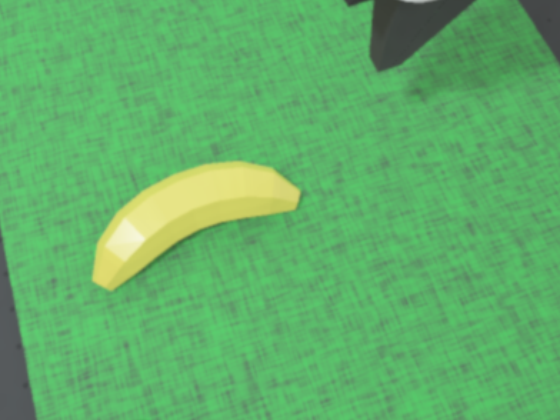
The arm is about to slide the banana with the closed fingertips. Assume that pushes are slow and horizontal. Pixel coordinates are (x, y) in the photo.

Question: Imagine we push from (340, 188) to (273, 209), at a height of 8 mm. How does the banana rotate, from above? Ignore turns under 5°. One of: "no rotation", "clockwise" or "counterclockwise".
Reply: no rotation
